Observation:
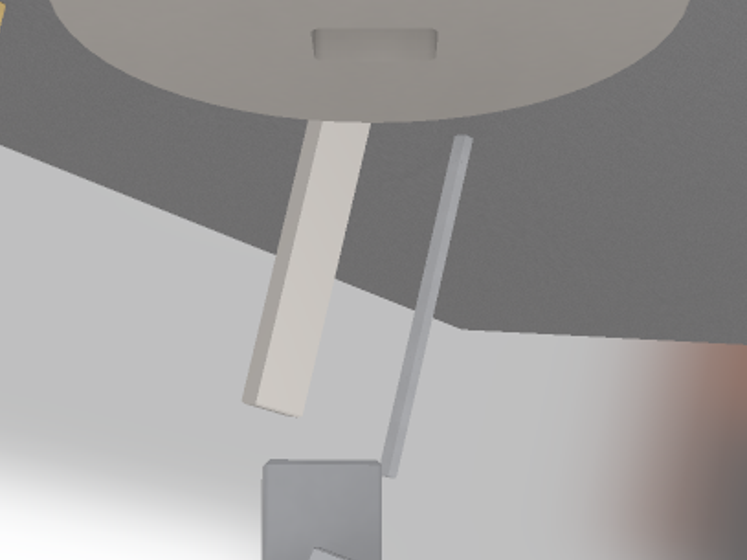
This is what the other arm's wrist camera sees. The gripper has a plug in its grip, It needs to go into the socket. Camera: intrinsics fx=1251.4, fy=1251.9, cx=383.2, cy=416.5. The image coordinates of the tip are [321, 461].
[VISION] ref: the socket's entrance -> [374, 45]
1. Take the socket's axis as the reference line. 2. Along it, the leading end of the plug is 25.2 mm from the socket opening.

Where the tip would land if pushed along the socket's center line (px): [323, 61]
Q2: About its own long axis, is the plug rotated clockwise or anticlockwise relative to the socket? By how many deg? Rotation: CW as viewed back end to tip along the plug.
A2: Clockwise, 8 degrees
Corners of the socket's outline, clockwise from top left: [310, 28], [438, 28], [435, 61], [315, 61]
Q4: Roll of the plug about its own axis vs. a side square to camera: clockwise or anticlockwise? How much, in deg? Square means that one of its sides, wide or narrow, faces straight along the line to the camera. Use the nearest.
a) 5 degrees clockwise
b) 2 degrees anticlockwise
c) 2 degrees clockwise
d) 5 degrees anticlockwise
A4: a
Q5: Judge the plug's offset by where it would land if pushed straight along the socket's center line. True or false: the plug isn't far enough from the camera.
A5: False
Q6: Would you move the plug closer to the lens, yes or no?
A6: Yes
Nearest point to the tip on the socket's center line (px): [374, 458]
